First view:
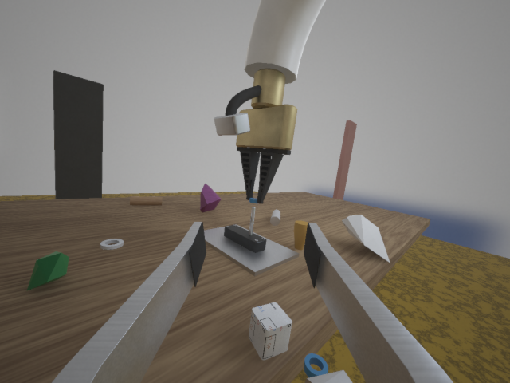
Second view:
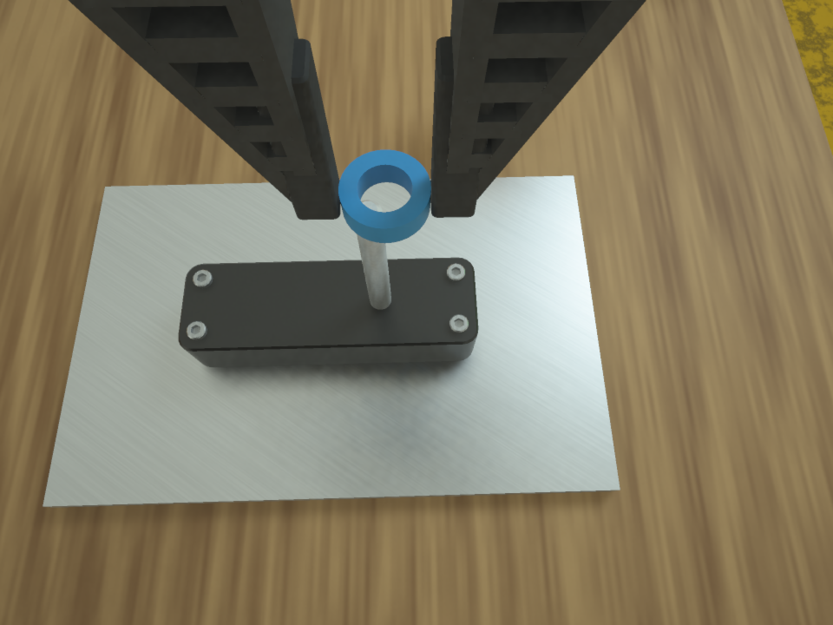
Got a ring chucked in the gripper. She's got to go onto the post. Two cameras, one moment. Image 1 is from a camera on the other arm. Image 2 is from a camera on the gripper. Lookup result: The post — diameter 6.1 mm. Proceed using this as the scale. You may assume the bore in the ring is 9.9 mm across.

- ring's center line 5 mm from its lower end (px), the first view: (254, 199)
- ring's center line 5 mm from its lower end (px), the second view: (384, 189)
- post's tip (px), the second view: (367, 209)
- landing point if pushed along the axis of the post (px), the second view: (388, 227)
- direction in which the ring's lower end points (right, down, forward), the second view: [0.00, 0.37, 0.93]
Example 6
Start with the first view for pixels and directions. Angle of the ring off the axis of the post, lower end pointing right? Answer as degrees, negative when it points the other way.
-0.2
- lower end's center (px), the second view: (386, 204)
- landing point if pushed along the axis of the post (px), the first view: (253, 207)
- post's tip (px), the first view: (253, 206)
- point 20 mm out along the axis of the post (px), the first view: (255, 194)
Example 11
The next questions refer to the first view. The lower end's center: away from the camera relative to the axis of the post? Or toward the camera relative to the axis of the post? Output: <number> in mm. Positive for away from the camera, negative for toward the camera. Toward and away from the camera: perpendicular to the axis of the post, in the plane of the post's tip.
-6.0
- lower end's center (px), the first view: (254, 202)
